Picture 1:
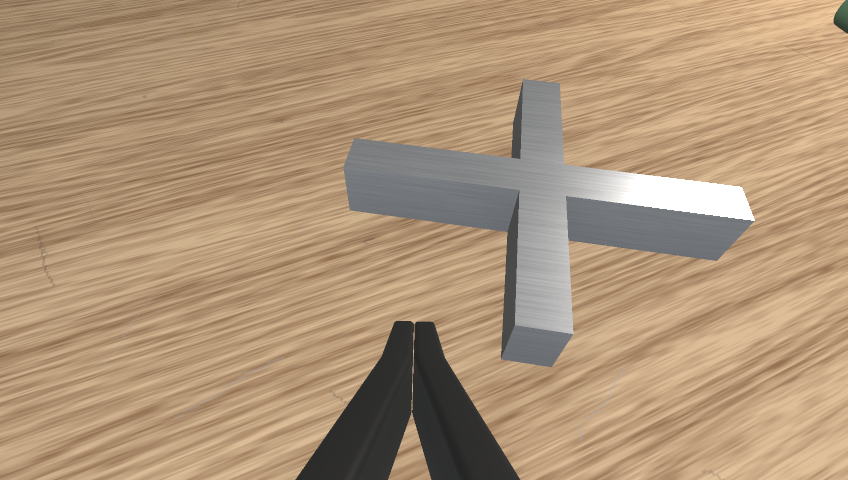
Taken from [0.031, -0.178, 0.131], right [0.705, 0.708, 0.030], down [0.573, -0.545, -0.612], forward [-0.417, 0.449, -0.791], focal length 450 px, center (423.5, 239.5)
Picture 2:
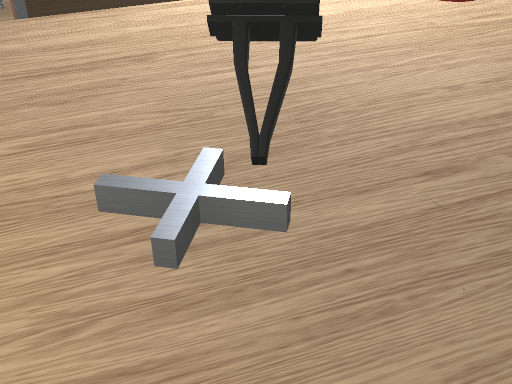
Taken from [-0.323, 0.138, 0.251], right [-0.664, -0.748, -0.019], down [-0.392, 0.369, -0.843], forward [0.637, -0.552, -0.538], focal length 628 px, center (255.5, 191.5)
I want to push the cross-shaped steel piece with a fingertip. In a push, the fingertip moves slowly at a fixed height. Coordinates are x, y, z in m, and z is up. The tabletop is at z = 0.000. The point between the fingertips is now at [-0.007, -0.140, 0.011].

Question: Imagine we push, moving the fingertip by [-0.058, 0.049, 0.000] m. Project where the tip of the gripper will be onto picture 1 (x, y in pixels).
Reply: [401, 164]

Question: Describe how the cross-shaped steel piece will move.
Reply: It slides, and turns clockwise by about 15° (seen from above).
